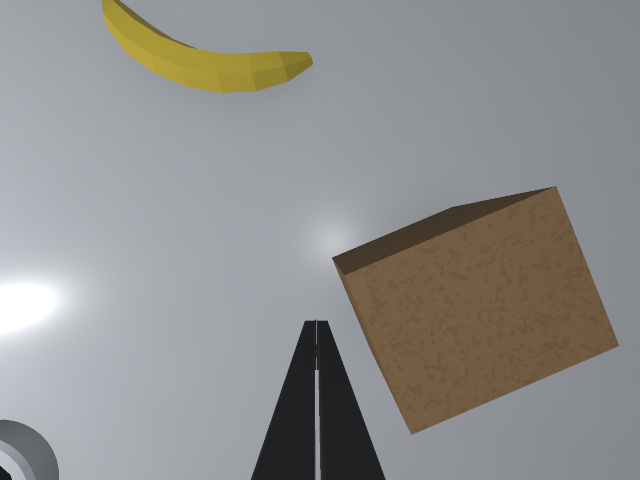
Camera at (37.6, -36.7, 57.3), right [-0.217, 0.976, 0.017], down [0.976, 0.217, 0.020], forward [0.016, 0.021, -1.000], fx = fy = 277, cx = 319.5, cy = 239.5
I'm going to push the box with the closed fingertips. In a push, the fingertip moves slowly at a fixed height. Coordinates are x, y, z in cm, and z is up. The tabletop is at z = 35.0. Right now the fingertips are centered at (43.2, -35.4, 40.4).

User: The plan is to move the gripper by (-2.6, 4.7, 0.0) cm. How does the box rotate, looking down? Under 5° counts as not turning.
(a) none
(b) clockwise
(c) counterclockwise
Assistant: a

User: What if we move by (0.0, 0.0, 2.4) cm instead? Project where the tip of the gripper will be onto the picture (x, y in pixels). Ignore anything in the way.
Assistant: (316, 343)

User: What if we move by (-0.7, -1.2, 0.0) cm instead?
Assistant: (298, 313)

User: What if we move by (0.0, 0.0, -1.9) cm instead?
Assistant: (316, 318)

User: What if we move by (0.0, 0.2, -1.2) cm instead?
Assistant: (319, 322)

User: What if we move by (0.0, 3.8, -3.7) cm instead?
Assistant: (365, 321)

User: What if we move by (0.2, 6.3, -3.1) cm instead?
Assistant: (400, 334)

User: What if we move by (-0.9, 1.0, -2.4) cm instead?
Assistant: (332, 306)
